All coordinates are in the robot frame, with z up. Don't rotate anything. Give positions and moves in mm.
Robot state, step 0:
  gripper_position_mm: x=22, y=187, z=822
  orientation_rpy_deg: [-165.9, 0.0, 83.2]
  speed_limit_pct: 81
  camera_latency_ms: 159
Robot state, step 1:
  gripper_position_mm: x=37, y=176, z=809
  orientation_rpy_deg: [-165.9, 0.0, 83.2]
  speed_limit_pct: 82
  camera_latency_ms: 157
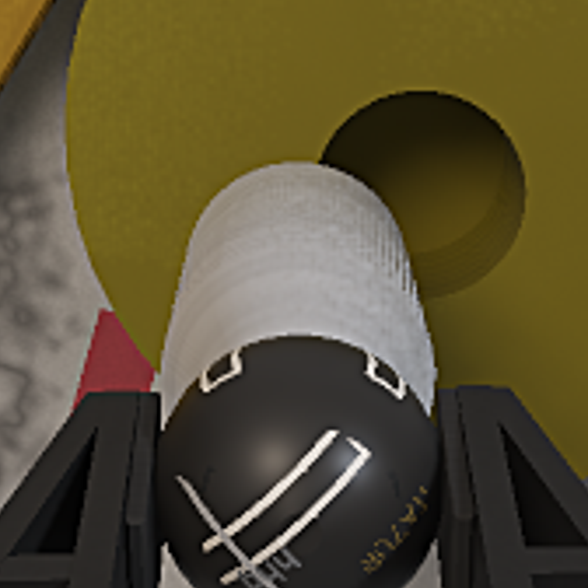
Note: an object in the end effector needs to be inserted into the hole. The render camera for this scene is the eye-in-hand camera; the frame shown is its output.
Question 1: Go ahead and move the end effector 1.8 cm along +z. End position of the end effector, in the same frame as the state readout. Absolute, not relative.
x=37, y=176, z=827
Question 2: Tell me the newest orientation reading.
[-165.9, 0.0, 83.2]
